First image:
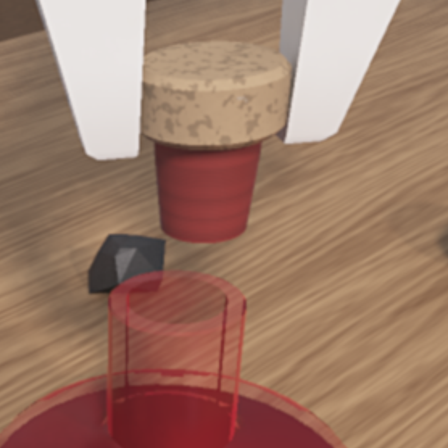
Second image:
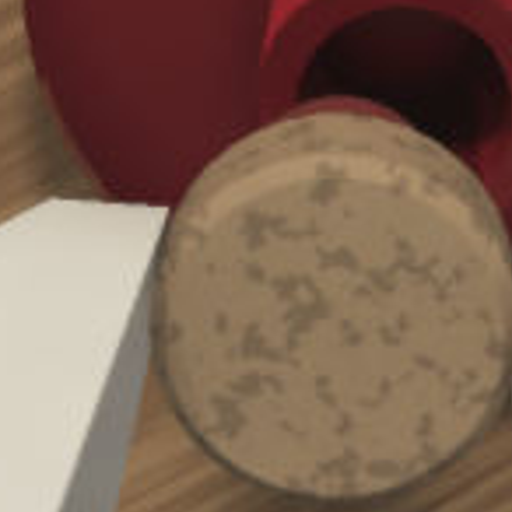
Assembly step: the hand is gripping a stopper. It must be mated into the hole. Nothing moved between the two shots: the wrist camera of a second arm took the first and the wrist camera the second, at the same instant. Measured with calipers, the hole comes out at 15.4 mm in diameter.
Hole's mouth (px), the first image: [176, 299]
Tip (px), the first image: [203, 225]
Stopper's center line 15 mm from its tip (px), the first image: [208, 123]
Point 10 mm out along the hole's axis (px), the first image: [179, 238]
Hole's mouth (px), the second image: [403, 112]
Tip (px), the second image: [341, 188]
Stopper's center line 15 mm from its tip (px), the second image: [337, 279]
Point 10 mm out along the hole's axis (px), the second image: [403, 162]
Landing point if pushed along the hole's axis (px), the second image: [345, 132]
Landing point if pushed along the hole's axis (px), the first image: [198, 291]
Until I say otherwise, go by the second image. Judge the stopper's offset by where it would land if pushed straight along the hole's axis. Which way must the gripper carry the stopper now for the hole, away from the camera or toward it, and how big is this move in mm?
Toward the camera, 2 mm.
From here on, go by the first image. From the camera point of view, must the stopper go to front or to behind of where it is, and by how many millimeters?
To front, 3 mm
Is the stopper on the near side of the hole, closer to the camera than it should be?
No
